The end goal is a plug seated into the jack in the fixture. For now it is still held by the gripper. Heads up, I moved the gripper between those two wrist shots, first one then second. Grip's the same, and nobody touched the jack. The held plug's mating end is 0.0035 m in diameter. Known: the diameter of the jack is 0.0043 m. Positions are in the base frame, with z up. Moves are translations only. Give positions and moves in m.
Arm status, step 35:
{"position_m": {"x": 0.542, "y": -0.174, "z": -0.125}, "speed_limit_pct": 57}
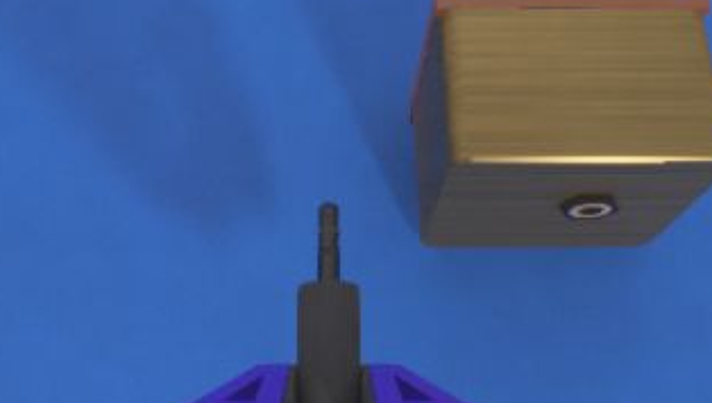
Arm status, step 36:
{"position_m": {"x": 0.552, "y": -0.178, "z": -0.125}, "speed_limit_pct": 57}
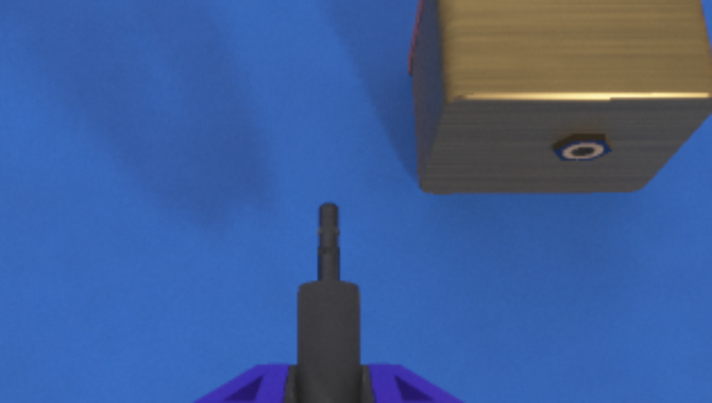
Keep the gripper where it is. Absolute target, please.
{"x": 0.552, "y": -0.178, "z": -0.125}
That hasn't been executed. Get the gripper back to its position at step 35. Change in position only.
{"x": -0.010, "y": 0.004, "z": 0.000}
